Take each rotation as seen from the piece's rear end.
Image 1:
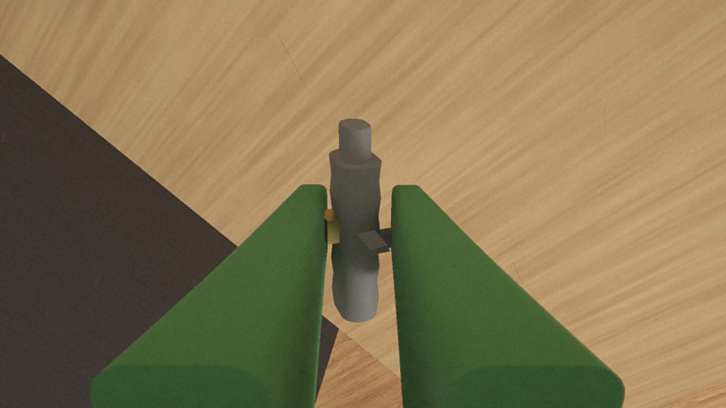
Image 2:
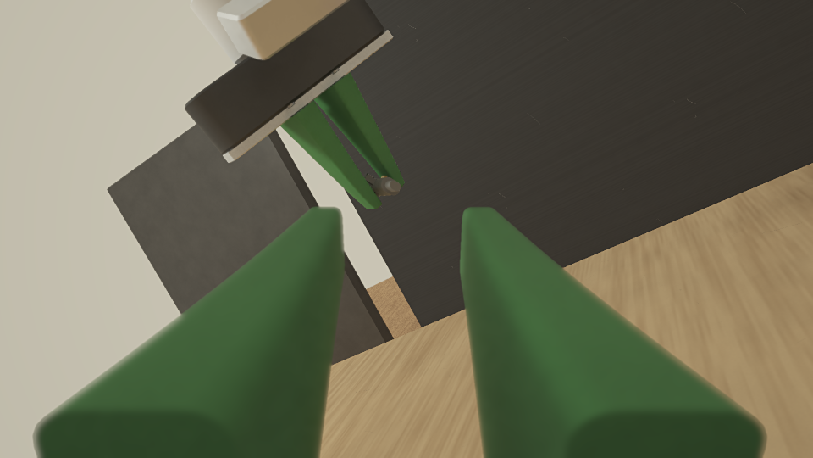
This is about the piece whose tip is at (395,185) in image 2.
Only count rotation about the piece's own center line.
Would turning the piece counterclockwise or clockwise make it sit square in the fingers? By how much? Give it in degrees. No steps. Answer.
20.9° counterclockwise
